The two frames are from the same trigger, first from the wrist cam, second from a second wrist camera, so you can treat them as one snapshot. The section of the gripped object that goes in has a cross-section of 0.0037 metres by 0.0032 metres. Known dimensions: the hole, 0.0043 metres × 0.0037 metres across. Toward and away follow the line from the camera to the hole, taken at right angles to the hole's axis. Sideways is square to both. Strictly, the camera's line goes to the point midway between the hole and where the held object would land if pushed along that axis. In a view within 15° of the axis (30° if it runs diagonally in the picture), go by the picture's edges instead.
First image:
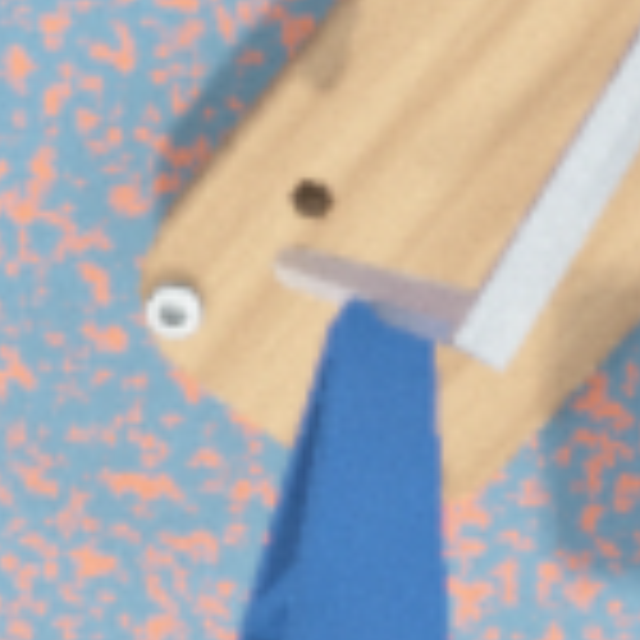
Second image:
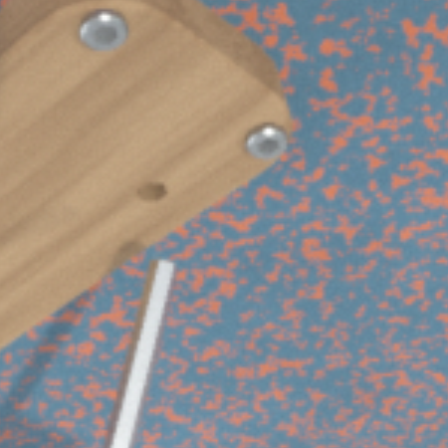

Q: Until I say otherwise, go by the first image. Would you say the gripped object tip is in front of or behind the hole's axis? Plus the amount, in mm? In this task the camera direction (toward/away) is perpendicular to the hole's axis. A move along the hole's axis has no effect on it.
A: behind, 0.6 mm

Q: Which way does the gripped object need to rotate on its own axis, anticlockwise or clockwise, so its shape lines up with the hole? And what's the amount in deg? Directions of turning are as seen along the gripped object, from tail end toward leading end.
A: Unclear from this view: probably between 23 degrees clockwise and 10 degrees anticlockwise. I'd look again from closer, or from another side.

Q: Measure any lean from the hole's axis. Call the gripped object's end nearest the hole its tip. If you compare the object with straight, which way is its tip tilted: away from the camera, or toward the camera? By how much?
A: Away from the camera, 26 degrees

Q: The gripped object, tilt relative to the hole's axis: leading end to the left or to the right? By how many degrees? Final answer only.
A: left, 9 degrees

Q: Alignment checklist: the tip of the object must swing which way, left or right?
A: right
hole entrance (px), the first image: (312, 199)
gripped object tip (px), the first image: (291, 264)
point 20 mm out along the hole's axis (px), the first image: (278, 294)
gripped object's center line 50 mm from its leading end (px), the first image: (402, 299)
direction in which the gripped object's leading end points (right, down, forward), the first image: [-0.26, 0.06, 0.96]
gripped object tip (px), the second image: (165, 263)
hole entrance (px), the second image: (152, 192)
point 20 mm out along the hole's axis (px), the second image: (171, 313)
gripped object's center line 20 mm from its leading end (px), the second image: (126, 414)
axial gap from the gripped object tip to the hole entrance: 12.6 mm
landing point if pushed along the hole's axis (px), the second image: (153, 189)
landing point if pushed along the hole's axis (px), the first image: (312, 206)

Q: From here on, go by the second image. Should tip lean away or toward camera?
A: away

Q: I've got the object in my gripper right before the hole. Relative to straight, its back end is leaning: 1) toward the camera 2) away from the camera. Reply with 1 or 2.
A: 2
